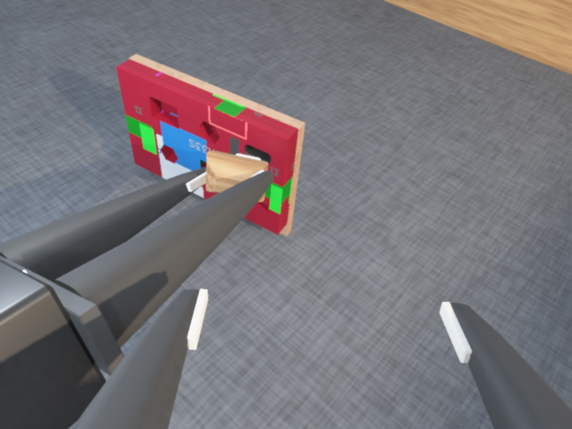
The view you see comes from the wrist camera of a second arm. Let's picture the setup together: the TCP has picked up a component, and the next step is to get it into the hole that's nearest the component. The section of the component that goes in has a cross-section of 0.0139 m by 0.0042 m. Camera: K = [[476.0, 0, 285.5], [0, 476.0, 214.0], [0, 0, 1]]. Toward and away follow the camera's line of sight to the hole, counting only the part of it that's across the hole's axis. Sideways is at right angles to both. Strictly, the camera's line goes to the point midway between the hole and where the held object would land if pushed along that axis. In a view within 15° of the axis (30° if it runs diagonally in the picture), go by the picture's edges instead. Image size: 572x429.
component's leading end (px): (248, 159)
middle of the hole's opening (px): (257, 154)
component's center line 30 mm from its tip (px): (229, 185)
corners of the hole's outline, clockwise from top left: (245, 144), (270, 155), (269, 164), (245, 153)
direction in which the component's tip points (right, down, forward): [0.23, -0.51, 0.83]
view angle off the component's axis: 31°
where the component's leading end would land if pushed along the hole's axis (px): (257, 150)
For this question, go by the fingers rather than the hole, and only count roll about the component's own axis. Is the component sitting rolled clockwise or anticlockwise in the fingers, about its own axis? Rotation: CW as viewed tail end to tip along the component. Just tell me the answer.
clockwise
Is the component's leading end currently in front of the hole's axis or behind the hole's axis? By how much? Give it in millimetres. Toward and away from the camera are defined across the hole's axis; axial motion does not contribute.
in front, 2.4 mm
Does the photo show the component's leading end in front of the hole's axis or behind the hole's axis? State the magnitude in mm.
in front, 2.4 mm
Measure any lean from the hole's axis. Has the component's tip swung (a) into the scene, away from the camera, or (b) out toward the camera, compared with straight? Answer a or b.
a
